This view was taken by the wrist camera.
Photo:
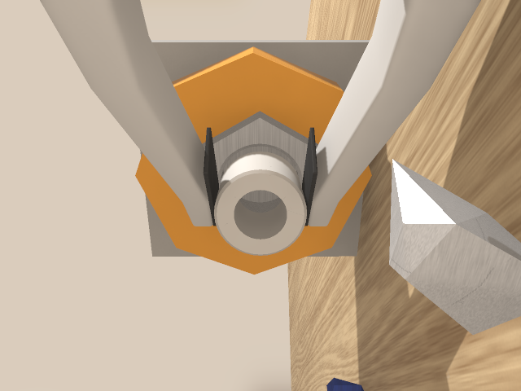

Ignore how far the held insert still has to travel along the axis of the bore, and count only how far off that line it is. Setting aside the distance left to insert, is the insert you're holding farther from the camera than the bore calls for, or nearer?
Nearer
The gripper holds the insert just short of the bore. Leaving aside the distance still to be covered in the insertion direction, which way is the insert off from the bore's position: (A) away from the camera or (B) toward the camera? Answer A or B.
B
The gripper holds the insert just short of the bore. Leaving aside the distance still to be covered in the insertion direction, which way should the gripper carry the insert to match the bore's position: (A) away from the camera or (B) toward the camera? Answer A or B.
A
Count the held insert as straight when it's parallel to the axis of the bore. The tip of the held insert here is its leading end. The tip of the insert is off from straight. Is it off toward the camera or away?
away
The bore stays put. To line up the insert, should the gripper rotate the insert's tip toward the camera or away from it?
Rotate the tip 5° toward the camera.
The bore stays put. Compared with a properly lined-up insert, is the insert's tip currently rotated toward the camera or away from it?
The tip is rotated 5° away from the camera.
